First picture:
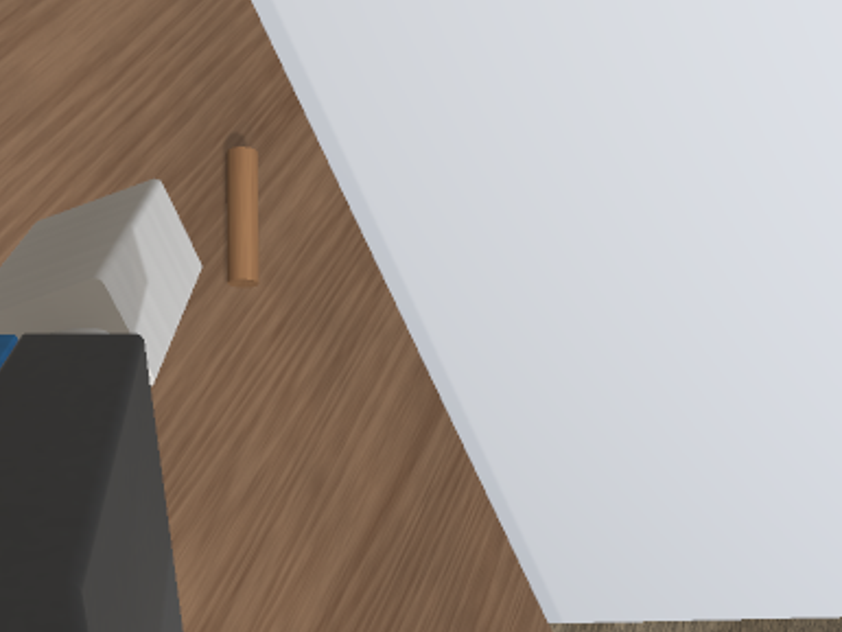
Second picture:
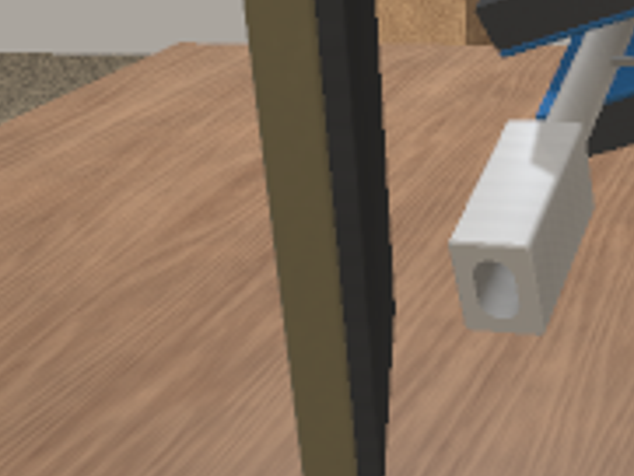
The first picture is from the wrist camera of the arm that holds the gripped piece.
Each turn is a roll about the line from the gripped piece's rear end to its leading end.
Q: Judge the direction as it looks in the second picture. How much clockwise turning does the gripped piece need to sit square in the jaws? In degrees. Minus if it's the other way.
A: -19.7

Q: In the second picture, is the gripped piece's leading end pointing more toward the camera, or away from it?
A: Toward

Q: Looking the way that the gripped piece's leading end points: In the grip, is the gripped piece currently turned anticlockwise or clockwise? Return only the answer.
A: Anticlockwise

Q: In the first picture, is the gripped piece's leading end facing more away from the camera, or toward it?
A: Away
